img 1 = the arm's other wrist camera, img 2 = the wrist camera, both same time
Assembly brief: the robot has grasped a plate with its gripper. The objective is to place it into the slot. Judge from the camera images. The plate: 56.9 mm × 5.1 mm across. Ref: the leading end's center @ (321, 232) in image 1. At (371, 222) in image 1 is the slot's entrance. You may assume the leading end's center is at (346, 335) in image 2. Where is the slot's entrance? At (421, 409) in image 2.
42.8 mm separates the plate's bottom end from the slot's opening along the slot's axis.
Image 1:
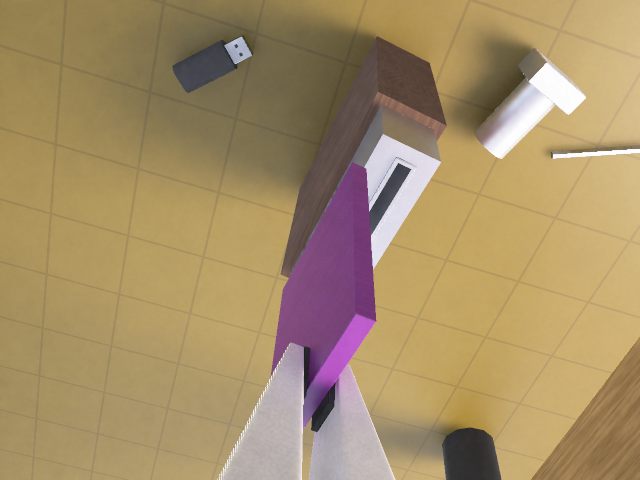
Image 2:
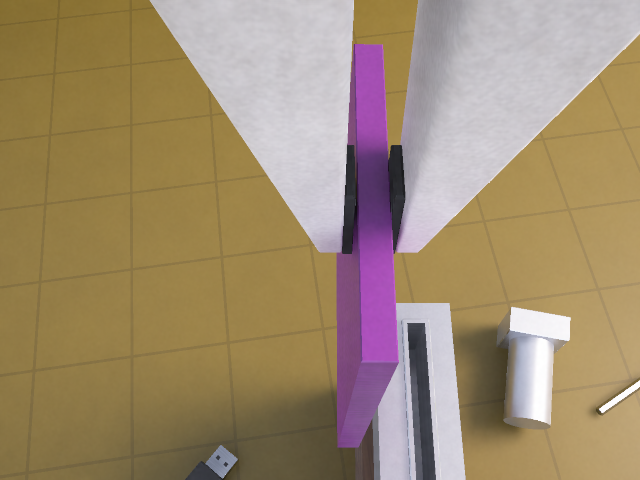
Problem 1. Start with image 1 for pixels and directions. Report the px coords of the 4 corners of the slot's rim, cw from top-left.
(398, 162), (411, 169), (346, 275), (334, 270)
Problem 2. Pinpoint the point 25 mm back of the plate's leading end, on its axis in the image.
(319, 275)
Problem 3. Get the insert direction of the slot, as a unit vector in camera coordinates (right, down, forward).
[0.06, -0.53, 0.85]
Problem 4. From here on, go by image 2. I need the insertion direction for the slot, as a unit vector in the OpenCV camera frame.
[0.01, 0.45, 0.89]
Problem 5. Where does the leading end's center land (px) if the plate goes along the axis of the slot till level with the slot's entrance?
(345, 376)
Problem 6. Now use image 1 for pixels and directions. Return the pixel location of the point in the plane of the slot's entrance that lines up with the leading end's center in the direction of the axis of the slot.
(329, 178)
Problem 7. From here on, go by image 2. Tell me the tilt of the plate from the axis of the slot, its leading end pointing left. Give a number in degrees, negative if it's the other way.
+3
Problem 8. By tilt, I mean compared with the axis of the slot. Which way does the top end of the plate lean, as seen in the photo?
Right
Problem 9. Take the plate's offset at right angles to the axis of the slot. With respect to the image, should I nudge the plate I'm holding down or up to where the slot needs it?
down
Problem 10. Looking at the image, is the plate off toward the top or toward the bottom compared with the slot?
It's off toward the top of the image.
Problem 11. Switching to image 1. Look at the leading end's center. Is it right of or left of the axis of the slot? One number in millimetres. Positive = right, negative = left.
-18.3
